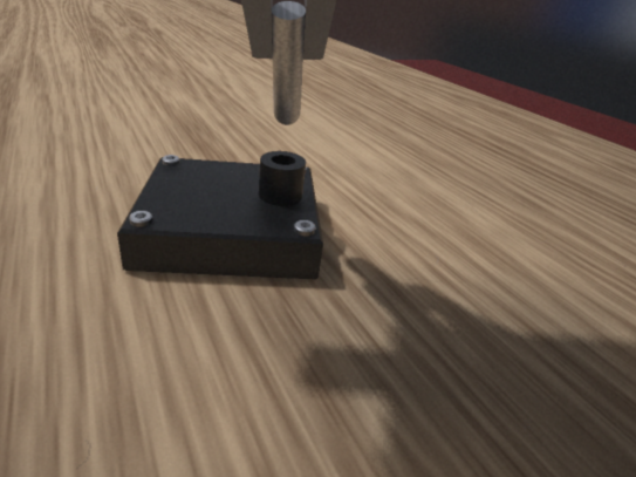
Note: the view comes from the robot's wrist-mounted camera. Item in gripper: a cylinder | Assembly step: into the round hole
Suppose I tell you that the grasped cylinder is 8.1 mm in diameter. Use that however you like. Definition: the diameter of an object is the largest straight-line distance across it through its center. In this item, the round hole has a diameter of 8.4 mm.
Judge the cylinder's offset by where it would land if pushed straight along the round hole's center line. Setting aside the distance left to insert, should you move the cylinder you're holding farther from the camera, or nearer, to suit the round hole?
Farther
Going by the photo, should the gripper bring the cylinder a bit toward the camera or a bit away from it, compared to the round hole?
A bit away from the camera, 4.6 mm.
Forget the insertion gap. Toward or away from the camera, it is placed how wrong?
Too much toward the camera
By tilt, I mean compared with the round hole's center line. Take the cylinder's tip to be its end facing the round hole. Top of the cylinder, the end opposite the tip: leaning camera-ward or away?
Camera-ward
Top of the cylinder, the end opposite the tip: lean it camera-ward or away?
Away
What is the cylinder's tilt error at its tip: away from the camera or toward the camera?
The tip is off by 23.9° away from the camera.
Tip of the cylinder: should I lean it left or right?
Left.
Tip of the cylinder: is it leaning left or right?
Right.
